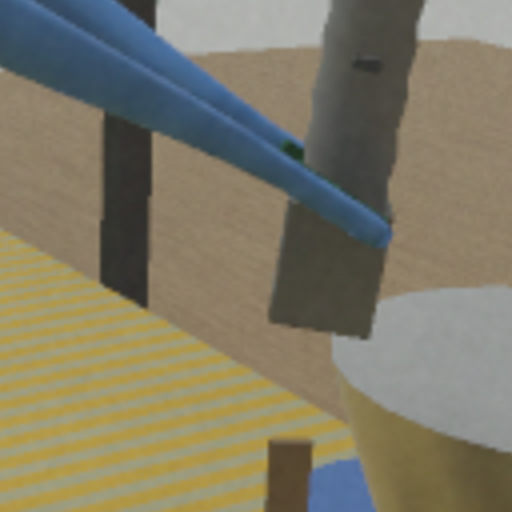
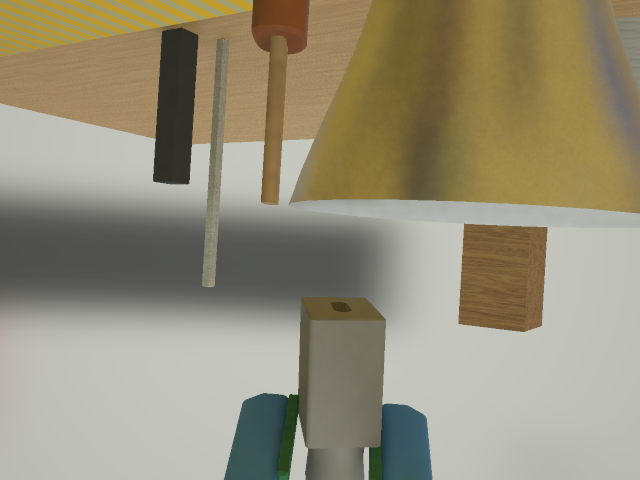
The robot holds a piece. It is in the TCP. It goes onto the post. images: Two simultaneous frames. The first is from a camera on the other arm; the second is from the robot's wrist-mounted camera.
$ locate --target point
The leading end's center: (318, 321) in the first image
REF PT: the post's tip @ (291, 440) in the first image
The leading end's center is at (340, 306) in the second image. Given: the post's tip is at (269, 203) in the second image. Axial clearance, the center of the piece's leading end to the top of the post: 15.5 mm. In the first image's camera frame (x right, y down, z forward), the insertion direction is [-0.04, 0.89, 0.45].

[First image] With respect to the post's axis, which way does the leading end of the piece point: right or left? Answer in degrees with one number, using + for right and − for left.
-6

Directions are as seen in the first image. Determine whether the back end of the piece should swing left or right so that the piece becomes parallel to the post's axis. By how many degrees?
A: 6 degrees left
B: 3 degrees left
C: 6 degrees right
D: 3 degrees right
A

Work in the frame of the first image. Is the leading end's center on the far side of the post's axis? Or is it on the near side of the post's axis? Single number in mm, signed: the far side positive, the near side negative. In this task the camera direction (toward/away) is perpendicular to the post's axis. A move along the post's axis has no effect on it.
12

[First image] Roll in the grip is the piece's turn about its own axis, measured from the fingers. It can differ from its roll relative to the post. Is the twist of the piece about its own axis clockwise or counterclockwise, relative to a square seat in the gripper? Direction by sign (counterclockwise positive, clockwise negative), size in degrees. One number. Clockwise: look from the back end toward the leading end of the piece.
-9

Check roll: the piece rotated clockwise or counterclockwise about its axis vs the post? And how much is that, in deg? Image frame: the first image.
8 degrees clockwise

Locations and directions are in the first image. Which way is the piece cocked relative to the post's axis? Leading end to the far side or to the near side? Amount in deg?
2 degrees to the near side

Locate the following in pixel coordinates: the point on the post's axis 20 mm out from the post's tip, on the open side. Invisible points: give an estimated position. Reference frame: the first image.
(300, 319)

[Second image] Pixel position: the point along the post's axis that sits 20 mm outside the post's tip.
(261, 334)

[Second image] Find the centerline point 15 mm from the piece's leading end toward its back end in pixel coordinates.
(337, 398)

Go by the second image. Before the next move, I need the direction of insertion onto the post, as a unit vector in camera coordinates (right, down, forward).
[0.06, -1.00, 0.01]

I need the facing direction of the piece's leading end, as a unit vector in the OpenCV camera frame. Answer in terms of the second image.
[0.03, -0.99, -0.10]

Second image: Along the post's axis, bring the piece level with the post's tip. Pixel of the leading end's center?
(346, 209)

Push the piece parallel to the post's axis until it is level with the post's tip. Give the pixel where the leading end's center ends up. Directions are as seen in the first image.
(311, 410)

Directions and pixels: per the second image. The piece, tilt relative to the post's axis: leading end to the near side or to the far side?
Near side

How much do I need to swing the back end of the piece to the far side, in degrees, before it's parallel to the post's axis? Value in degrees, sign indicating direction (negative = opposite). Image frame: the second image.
-6
